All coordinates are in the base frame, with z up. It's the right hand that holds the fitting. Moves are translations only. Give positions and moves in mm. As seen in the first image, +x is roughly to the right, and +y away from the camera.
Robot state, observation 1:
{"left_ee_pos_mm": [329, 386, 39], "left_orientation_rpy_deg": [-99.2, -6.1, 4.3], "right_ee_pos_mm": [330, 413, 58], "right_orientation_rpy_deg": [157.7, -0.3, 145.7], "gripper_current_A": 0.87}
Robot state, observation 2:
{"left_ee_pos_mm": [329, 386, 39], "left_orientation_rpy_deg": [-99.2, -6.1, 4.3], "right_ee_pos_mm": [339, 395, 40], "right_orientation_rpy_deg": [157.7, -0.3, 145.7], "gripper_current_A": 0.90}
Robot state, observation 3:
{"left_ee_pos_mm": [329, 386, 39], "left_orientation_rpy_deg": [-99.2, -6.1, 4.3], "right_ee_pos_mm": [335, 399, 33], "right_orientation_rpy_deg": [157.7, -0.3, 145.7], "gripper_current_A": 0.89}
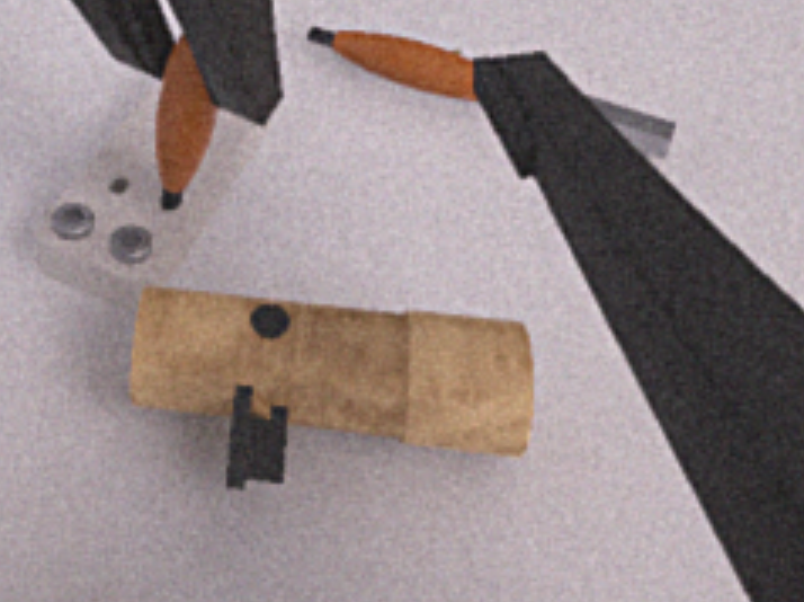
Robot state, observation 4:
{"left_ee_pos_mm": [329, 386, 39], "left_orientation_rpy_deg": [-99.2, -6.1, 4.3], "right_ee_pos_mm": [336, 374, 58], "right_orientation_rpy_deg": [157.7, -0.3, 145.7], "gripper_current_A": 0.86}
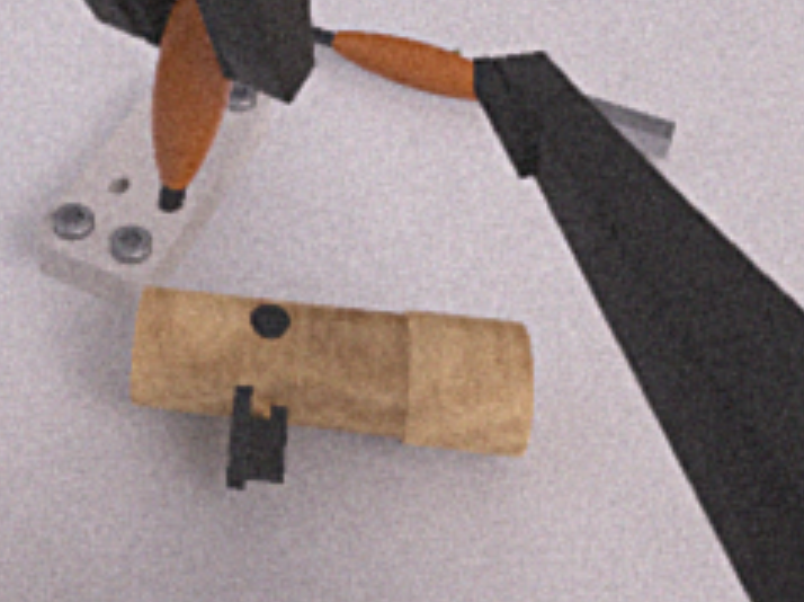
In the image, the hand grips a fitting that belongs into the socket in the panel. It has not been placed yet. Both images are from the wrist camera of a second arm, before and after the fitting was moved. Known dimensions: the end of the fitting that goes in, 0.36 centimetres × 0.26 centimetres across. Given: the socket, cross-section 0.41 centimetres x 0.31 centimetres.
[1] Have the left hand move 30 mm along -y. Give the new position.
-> [329, 356, 39]
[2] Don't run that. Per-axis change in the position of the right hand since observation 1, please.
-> [6, -39, 0]
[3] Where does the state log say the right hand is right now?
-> [336, 374, 58]
